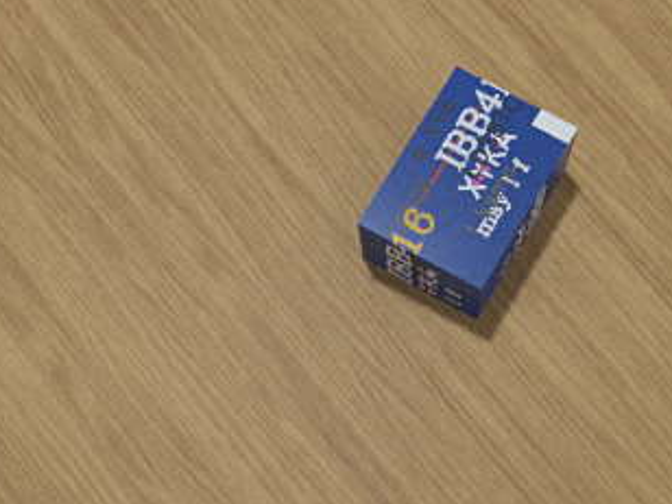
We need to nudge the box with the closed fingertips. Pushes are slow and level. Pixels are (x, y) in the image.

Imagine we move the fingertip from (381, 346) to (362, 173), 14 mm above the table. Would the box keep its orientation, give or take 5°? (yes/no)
no
